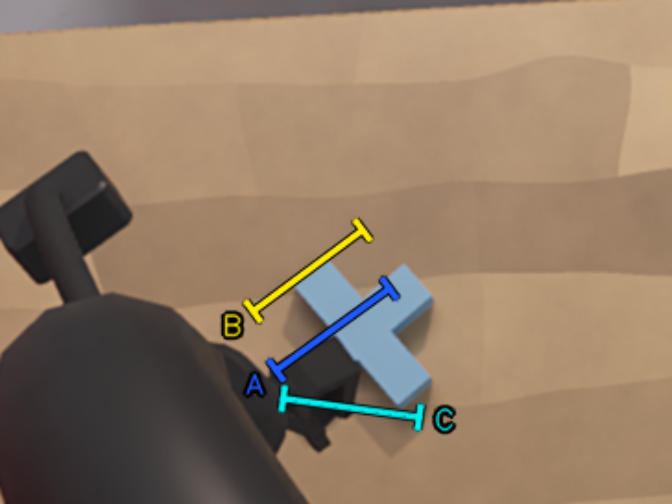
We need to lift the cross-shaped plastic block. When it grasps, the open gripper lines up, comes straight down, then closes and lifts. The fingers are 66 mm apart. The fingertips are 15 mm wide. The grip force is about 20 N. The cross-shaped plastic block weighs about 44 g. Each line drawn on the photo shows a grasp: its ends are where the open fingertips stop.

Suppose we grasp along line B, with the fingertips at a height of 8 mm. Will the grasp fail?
No
